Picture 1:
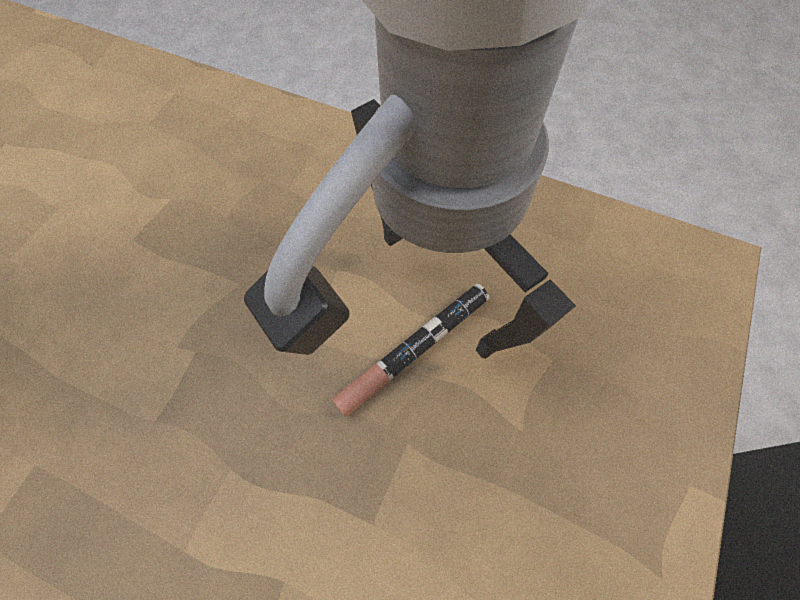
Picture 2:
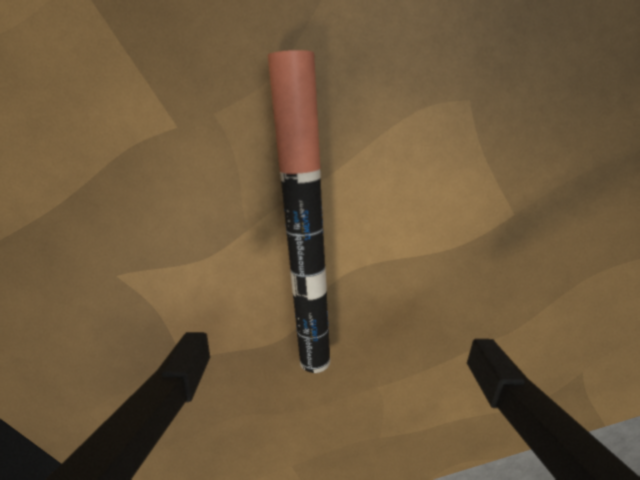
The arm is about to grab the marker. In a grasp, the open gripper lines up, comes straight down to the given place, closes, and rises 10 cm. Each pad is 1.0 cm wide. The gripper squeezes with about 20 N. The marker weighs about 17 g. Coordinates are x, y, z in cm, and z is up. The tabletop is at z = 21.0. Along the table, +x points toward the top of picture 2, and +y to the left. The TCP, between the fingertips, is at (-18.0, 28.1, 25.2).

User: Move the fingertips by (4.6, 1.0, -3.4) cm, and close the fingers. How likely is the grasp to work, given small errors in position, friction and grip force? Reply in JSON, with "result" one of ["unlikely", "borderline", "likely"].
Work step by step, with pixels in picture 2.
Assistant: Open fingertips: (196, 199) and (430, 205)
Their height above the table: 0.7 cm
Way in: clear.
The fingers overlap it by 0.9 cm from their tips.
Width at the pads: 1.6 cm
Once gripped, the pads press on it head-on.
Weight: about 17 g
Center of mass: (305, 237), 1.6 cm horizontally from the middle of where it's gripped
The pads can hold that.
Answer: {"result": "likely"}
